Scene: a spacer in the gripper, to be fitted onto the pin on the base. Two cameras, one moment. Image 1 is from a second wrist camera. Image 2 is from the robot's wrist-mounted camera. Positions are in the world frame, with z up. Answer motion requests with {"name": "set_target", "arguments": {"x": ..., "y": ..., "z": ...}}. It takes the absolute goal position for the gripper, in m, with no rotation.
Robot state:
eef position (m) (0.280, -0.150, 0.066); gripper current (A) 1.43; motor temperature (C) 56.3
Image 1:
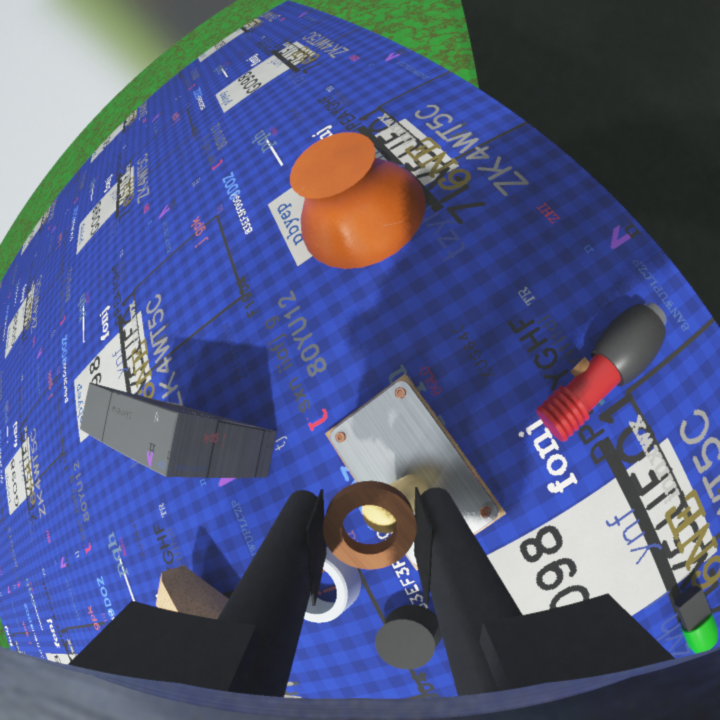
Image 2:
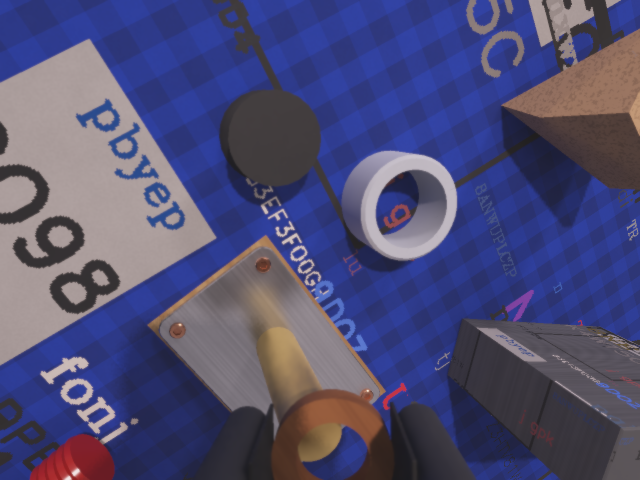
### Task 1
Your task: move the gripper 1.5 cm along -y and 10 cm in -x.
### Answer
{"name": "set_target", "arguments": {"x": 0.180, "y": -0.165, "z": 0.066}}
